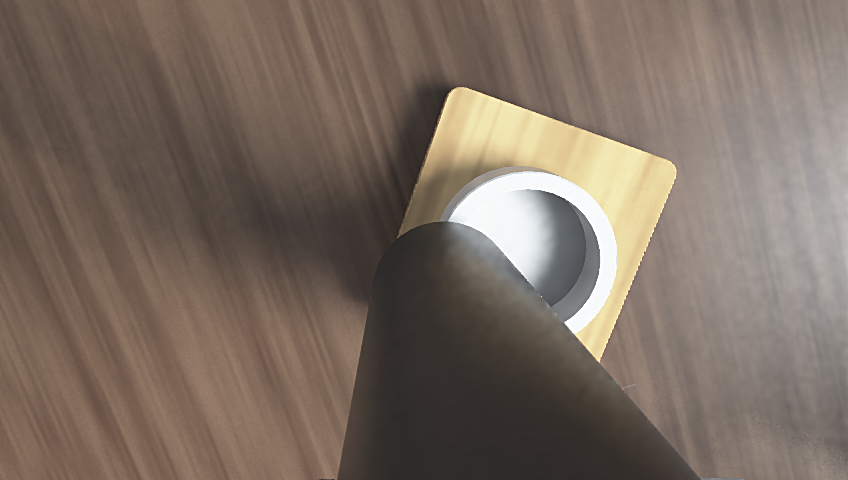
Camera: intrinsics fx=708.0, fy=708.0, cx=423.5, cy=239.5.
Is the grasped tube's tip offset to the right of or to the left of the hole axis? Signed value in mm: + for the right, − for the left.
-19.4
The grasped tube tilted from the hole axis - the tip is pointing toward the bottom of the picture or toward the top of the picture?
Down
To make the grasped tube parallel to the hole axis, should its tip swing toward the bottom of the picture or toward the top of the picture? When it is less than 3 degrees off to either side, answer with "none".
none
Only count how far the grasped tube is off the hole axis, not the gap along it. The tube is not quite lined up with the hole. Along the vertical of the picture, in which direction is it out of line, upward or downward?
Downward
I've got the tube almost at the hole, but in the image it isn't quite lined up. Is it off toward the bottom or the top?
bottom
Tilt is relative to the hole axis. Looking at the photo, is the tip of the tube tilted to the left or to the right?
To the left.
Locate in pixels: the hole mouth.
(526, 262)
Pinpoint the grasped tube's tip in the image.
(443, 291)
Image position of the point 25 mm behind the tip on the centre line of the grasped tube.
(450, 319)
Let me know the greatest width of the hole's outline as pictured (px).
149
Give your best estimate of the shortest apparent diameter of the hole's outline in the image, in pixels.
142
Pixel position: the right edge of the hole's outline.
(600, 262)
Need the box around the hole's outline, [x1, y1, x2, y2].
[452, 189, 600, 333]
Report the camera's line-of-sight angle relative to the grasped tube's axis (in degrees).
13
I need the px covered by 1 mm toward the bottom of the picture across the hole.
4.2
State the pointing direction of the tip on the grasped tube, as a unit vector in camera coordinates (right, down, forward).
[-0.03, -0.15, 0.99]
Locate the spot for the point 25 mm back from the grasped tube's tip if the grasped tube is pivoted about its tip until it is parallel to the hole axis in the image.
(447, 324)
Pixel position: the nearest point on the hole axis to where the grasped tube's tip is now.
(527, 264)
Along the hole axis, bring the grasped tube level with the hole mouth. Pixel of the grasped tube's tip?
(443, 289)
